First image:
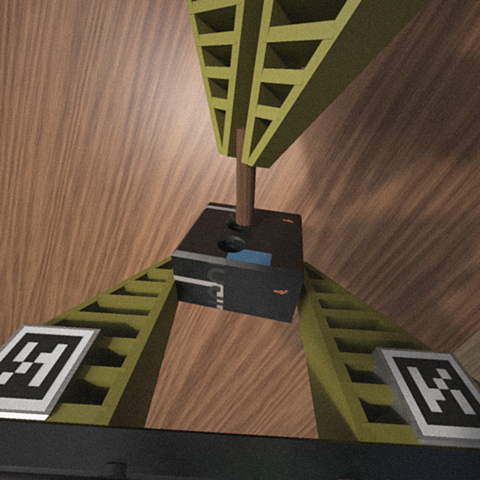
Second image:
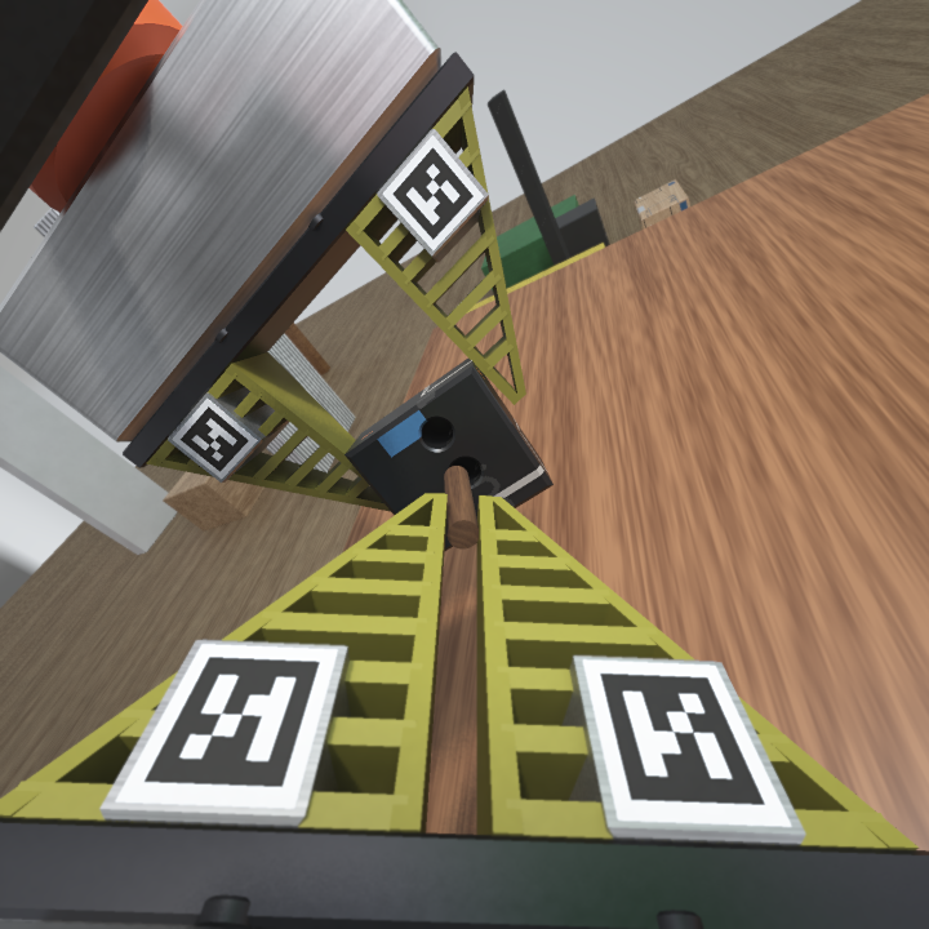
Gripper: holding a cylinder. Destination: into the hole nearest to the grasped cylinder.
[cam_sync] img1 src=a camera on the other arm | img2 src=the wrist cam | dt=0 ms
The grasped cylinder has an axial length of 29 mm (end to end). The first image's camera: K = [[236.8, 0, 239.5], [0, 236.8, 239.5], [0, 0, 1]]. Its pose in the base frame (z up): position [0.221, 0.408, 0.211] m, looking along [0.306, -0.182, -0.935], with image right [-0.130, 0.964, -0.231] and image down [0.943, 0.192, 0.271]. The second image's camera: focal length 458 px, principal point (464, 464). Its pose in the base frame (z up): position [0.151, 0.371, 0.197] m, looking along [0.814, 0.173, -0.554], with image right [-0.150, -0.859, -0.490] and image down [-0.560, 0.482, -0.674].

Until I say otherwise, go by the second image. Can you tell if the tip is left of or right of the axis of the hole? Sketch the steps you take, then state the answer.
Tip at (456, 477), hole at (465, 473)
Gap along the axis ≈ 2.2 mm
Pushed straight in, it lands at (456, 474)
Its miss has a component of 9.2 px left
Scale that way ≈ 4.08 px/mm
Offset = 9.2 / 4.08 = 2.3 mm
Final answer: left

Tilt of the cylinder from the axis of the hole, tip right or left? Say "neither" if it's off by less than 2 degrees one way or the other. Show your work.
Tip at (456, 477)
20 mm back along its center line: (460, 513)
If it were straight, that would be at (454, 513)
The difference has a component of 6.5 px right
At about 5.0 px/mm, that's 6.5 / 5.0 = 1.3 mm
Its back end leans asin(1.3 / 20) = 4° that way, so its tip points left
Final answer: left

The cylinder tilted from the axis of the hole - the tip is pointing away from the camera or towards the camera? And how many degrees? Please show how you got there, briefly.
If it were straight, the cylinder would be seen about 21° from end-on
It's seen about 22° from end-on
Its back end leans 22 - 21 = 1° away from the camera, so its tip points towards the camera
Final answer: towards, 1 degree

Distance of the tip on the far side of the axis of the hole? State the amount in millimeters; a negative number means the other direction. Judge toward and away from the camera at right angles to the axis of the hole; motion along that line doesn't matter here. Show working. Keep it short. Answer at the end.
The second image: tip at (456, 477), hole at (465, 473)
The first image: tip at (244, 221), hole at (239, 224)
Let g be the gap along the axis, d the offset away from the second image's camera, and s the offset to the right in the second image
s ≈ -2.3 mm
In the second image it looks 1.0 mm out along the axis: 0.35 g + 0.93 d + 0.03 s = 1.0
In the first image it looks 1.1 mm out along the axis: 0.86 g + 0.36 d + 0.37 s = 1.1
Solving: g = 2.1 mm, d = 0.4 mm
Final answer: 0.4
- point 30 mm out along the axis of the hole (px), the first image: (245, 131)
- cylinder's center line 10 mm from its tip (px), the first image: (245, 193)
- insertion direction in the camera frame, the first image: [-0.06, 0.82, 0.57]
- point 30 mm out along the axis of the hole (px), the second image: (465, 531)
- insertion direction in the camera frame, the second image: [0.00, -0.34, 0.94]
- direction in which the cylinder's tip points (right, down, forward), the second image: [-0.06, -0.34, 0.94]
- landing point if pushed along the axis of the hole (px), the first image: (244, 227)
